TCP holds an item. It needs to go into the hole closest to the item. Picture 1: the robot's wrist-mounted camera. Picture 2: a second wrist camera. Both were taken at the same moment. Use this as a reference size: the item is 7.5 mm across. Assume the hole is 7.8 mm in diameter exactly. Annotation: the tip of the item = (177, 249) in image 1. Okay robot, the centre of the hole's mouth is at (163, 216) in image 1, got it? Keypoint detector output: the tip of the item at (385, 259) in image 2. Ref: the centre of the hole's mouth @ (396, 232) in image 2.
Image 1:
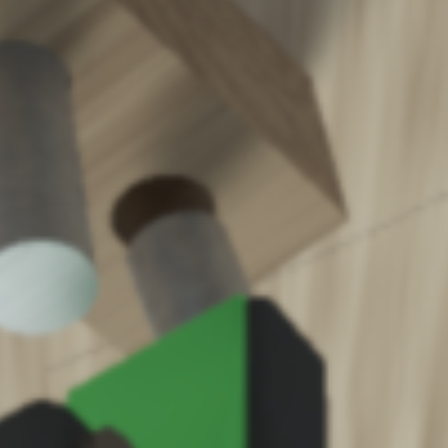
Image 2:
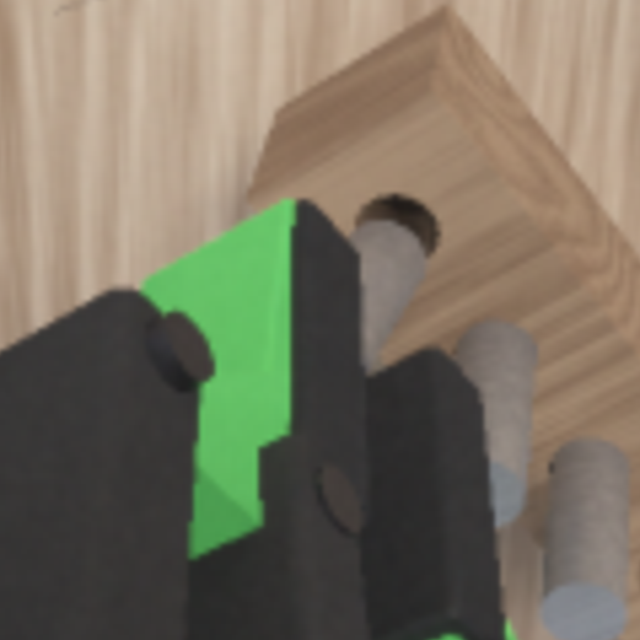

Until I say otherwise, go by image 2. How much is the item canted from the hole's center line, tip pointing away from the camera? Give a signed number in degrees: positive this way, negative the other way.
5

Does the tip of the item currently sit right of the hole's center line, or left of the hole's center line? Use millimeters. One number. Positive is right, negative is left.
0

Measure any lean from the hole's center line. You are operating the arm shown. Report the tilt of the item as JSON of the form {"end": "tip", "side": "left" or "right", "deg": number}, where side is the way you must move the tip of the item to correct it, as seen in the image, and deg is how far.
{"end": "tip", "side": "left", "deg": 10}

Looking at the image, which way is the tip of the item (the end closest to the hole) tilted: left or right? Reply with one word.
right
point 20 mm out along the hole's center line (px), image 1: (198, 412)
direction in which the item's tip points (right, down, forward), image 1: [-0.31, -0.77, 0.56]
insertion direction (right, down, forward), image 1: [-0.15, -0.72, 0.68]
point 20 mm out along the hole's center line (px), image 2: (369, 361)
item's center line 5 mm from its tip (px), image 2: (369, 283)
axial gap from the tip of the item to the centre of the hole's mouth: 4 mm
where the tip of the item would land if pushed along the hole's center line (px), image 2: (390, 234)
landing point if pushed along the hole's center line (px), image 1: (170, 211)
